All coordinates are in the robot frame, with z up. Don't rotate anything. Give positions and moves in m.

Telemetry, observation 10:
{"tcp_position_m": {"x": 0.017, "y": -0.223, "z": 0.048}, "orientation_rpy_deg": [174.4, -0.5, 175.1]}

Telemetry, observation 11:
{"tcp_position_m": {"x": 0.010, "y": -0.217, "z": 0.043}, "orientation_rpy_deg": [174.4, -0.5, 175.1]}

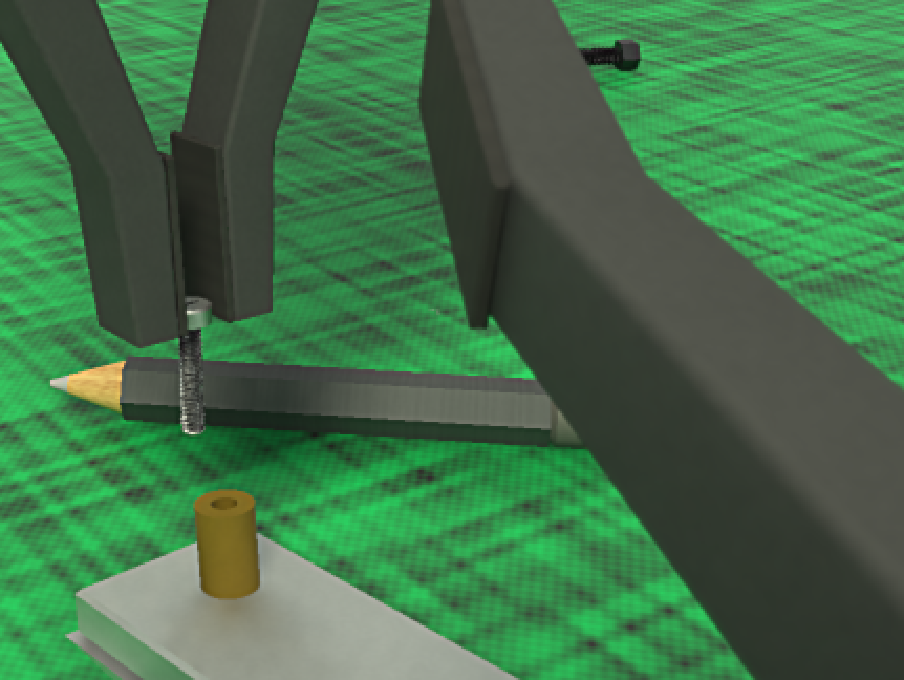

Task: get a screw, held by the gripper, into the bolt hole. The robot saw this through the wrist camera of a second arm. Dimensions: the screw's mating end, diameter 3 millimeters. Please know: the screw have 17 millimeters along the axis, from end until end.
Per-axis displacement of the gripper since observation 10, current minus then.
{"x": -0.007, "y": 0.006, "z": -0.005}
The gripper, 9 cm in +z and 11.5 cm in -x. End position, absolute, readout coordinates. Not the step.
{"x": -0.105, "y": -0.217, "z": 0.133}
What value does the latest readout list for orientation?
[174.4, -0.5, 175.1]
